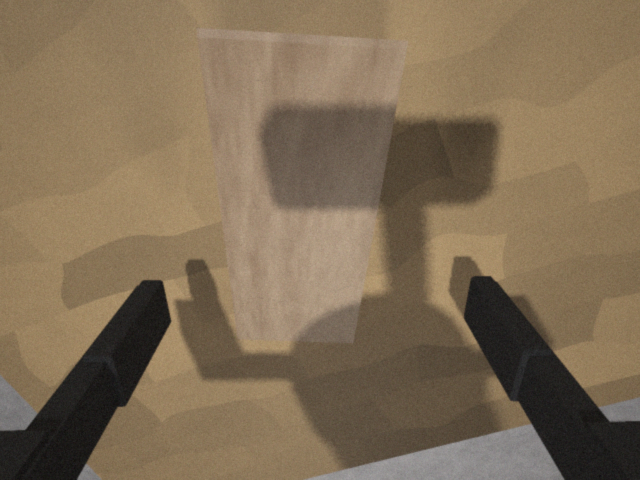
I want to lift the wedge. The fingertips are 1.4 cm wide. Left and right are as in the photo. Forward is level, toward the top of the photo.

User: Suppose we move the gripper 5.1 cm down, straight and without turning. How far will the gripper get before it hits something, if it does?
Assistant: About 3.4 cm

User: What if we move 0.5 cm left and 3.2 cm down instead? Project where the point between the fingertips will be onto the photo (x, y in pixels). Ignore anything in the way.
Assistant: (304, 254)

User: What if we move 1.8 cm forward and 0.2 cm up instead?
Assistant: (317, 252)

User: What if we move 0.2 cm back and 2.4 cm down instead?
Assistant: (317, 269)

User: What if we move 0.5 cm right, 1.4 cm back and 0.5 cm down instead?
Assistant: (332, 324)
